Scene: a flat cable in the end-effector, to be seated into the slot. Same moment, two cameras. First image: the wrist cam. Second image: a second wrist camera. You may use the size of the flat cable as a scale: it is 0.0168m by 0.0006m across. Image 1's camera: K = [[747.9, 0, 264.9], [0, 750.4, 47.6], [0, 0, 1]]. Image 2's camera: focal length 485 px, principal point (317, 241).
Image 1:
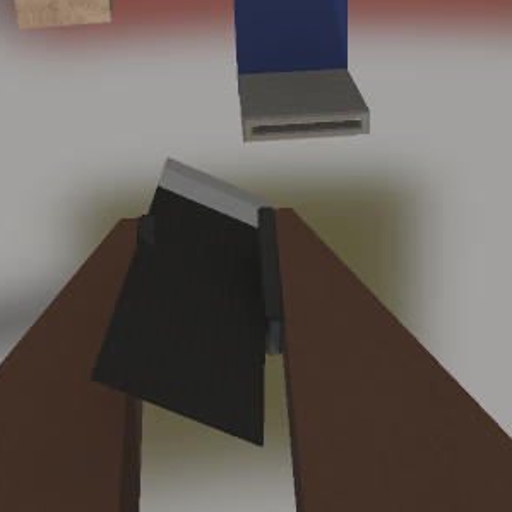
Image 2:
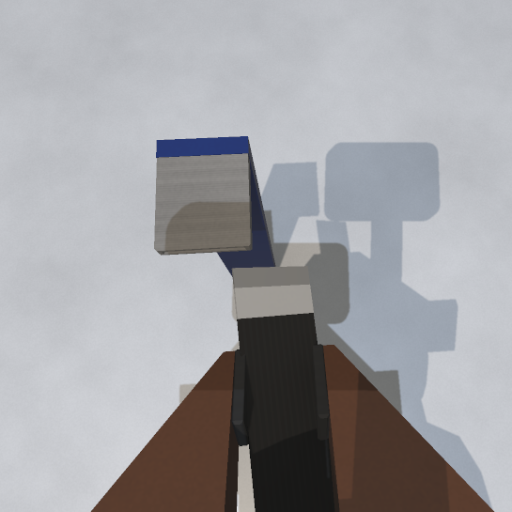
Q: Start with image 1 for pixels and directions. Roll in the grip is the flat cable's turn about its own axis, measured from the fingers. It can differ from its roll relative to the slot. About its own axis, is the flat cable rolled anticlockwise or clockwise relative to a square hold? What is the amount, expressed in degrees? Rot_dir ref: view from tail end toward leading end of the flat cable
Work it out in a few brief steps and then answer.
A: Across its leading end, its midline runs from (167, 158) to (266, 201)
Square in the fingers, that would run from (163, 181) to (271, 178)
So it's rolled about 27° clockwise
Final answer: clockwise, 27°
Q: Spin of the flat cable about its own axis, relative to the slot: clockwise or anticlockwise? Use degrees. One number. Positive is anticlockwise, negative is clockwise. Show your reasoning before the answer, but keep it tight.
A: Across its leading end, its midline runs from (167, 158) to (266, 201)
Matched to the slot, that would run from (163, 181) to (271, 178)
So it's rolled about 27° clockwise
Final answer: -27
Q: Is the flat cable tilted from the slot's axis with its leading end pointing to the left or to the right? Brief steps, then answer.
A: Leading end at (217, 180)
30 mm back along its center line: (198, 289)
If it were straight, that would be at (217, 298)
The difference has a component of 17.4 px to the left
At about 8.71 px/mm, that's 17.4 / 8.71 = 2.0 mm
Its tail end leans asin(2.0 / 30) = 4° that way, so its leading end points to the right
Final answer: right
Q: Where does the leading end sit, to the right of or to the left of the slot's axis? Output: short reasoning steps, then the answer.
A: Leading end at (217, 180), slot at (306, 127)
Gap along the axis ≈ 5.9 mm
Pushed straight in, it lands at (217, 163)
Its miss has a component of 93.6 px to the left
Scale that way ≈ 6.22 px/mm
Offset = 93.6 / 6.22 = 15.0 mm
Final answer: left
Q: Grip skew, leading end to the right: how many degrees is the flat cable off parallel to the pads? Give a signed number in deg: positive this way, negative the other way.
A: 4
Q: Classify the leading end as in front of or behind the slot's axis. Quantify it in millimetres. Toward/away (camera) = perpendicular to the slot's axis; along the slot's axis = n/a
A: behind, 4.0 mm
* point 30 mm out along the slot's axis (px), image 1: (335, 222)
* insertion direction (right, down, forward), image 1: [-0.06, -0.28, 0.96]
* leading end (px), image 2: (271, 267)
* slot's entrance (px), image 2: (204, 250)
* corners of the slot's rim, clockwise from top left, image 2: (163, 252), (244, 247), (244, 249), (164, 253)
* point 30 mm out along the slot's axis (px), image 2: (204, 394)
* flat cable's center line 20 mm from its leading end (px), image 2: (282, 366)
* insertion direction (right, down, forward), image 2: [-0.07, -0.96, 0.28]
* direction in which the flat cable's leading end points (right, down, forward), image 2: [-0.13, -0.96, 0.24]
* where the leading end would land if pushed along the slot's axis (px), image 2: (270, 240)
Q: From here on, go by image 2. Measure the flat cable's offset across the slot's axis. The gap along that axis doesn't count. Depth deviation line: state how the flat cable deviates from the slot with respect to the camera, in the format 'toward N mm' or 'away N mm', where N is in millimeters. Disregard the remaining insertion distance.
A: toward 7.1 mm
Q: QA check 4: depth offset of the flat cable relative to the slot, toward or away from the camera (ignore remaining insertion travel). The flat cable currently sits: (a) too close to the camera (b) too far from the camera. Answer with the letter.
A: a
